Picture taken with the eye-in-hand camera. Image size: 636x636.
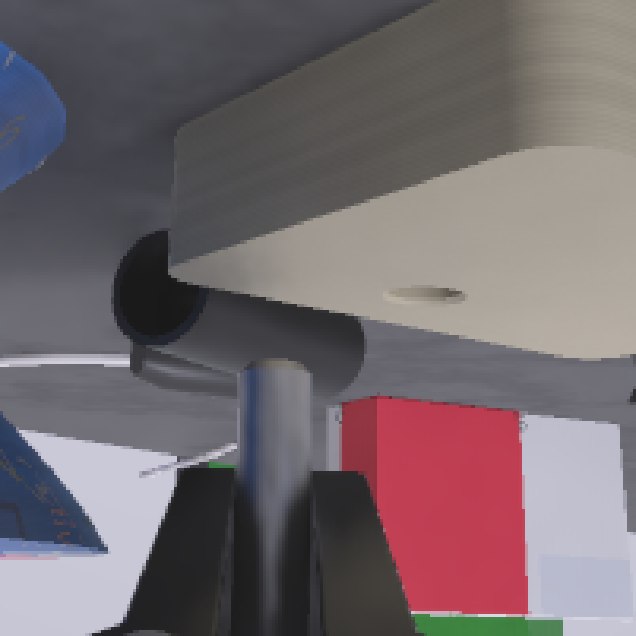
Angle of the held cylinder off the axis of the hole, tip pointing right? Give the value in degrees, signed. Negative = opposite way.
0
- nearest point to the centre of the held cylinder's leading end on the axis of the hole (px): (425, 366)
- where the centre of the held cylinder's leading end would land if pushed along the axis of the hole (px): (278, 294)
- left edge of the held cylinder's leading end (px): (250, 363)
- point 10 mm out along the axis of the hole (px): (425, 382)
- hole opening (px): (424, 296)
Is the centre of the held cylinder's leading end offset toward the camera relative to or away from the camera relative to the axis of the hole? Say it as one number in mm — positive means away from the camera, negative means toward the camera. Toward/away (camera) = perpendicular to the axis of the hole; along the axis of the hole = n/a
0
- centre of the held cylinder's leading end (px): (276, 363)
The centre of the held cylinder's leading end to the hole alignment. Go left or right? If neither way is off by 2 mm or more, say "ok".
right
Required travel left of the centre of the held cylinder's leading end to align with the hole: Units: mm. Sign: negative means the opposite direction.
-18
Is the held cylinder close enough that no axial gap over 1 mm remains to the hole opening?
no
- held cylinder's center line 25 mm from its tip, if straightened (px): (269, 594)
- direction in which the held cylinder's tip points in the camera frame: [0.03, -0.91, 0.41]
